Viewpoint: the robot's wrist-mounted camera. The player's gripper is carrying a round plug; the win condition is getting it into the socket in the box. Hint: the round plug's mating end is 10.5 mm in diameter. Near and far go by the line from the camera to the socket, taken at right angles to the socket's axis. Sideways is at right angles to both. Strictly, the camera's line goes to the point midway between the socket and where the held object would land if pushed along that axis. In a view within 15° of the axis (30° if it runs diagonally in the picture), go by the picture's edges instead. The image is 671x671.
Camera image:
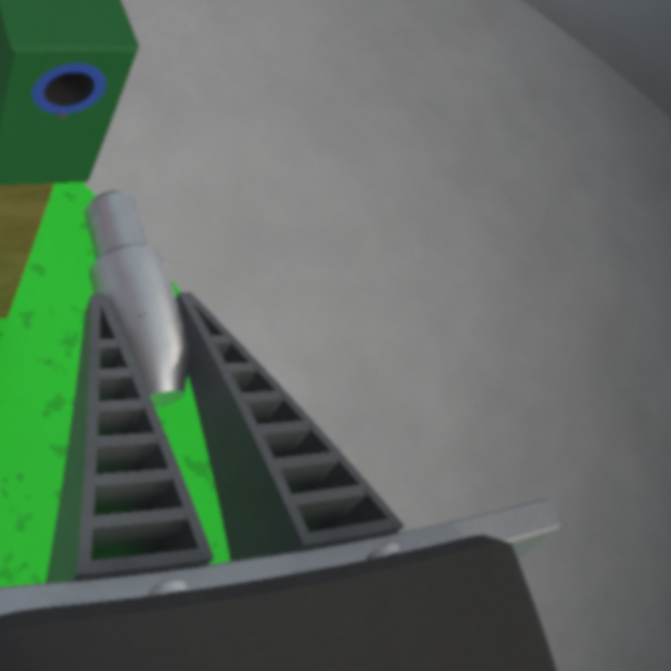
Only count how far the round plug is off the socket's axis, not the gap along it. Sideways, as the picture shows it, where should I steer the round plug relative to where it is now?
Further left
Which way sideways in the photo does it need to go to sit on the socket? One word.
left
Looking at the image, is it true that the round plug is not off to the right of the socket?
No
